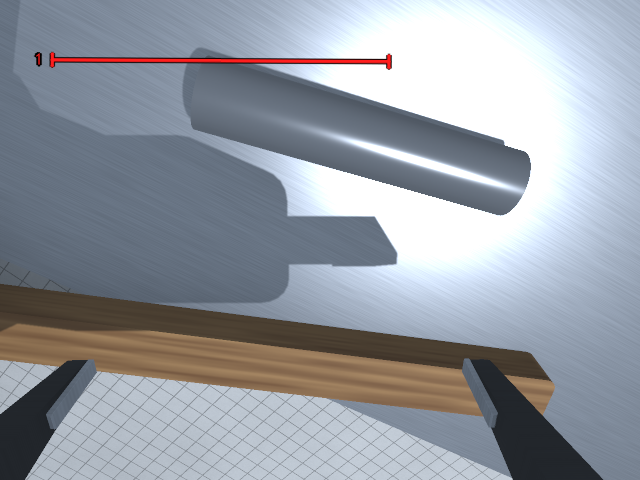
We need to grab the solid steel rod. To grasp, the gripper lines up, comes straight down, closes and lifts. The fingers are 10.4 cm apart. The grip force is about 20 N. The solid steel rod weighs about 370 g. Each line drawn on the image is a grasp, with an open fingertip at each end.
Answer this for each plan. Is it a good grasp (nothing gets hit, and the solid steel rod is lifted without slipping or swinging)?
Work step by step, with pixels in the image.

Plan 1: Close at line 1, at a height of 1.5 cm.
Open fingertips: [52, 59] and [388, 61]
Way in: clear.
The fingers overlap it by 0.6 cm from their tips.
They only catch its edge, so the first finger pushes it aside.
Answer: No
